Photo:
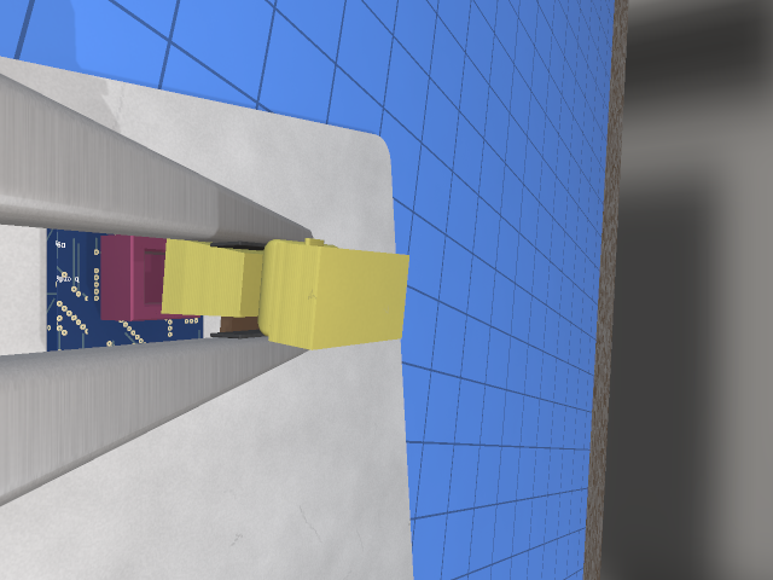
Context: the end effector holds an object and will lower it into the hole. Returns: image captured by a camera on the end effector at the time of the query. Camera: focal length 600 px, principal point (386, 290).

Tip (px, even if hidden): (184, 271)
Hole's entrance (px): (168, 278)
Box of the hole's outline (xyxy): [146, 251, 189, 304]
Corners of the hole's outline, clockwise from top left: (146, 251), (189, 253), (189, 303), (146, 304)
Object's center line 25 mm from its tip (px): (258, 282)
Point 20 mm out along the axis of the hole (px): (222, 277)
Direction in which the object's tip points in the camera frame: [-0.83, -0.11, 0.54]
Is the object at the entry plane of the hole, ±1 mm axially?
No
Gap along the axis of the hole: 11.1 mm
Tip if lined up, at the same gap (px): (197, 277)
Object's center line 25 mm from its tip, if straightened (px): (260, 269)
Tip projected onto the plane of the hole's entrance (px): (155, 272)
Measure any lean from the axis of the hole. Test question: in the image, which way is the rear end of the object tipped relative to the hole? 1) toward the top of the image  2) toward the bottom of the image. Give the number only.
2
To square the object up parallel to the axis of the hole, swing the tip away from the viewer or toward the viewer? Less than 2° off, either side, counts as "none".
none
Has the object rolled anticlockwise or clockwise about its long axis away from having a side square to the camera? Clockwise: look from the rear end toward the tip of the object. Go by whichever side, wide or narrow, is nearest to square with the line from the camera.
Anticlockwise
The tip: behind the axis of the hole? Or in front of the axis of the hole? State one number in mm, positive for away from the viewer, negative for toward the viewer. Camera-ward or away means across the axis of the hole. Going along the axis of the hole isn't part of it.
-3.8
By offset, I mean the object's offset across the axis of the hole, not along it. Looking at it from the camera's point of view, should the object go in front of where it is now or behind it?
behind
